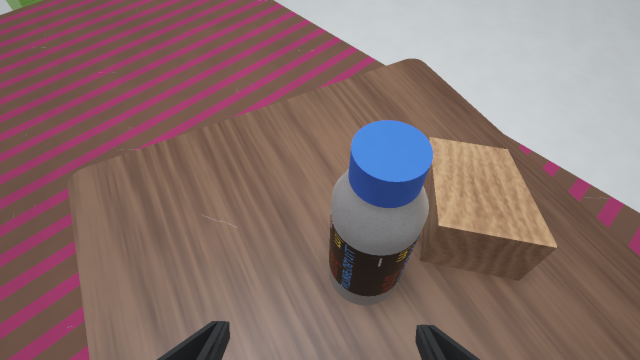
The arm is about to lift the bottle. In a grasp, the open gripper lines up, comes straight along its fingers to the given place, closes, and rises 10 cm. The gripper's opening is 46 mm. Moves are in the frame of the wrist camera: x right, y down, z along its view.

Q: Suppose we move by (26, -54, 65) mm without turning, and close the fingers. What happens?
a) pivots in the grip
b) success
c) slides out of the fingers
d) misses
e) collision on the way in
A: b
